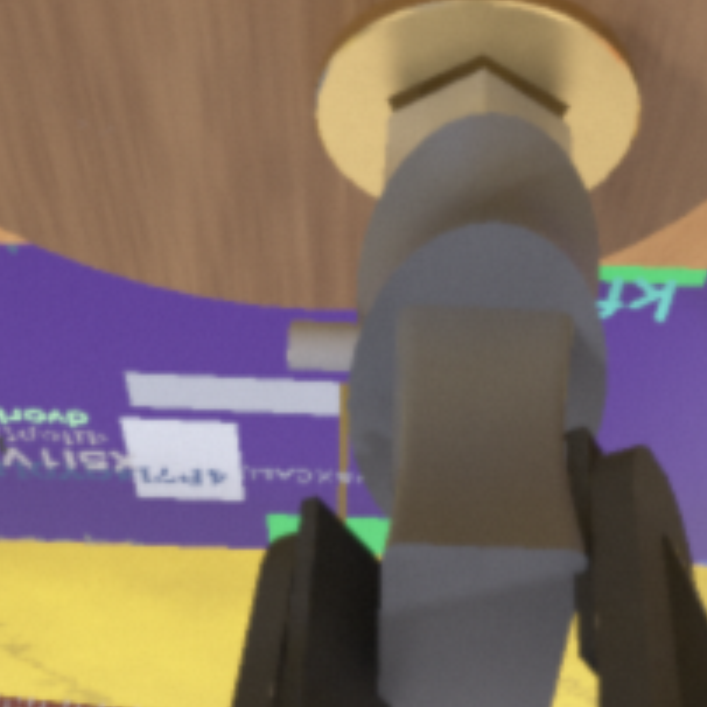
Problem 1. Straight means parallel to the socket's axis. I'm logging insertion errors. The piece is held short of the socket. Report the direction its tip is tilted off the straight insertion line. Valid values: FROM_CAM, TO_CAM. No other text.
FROM_CAM
